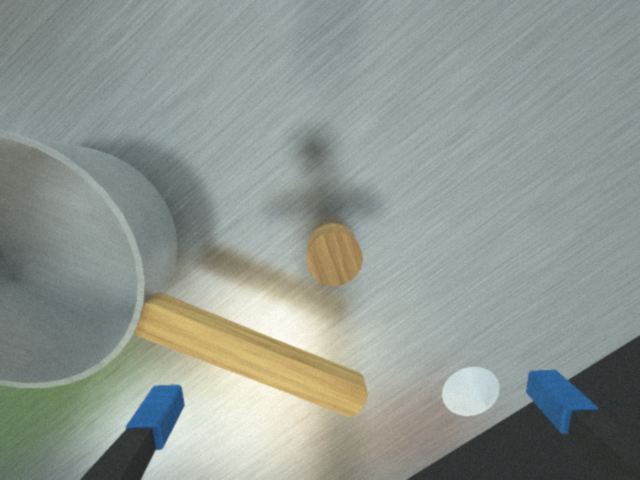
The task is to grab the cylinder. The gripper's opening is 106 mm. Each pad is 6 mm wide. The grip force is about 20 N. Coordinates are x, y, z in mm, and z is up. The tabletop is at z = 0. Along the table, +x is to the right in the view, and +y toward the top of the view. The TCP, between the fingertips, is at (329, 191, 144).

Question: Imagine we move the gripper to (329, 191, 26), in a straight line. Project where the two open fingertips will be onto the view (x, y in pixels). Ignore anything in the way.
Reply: (251, 268) and (416, 262)

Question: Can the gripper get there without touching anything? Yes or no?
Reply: Yes
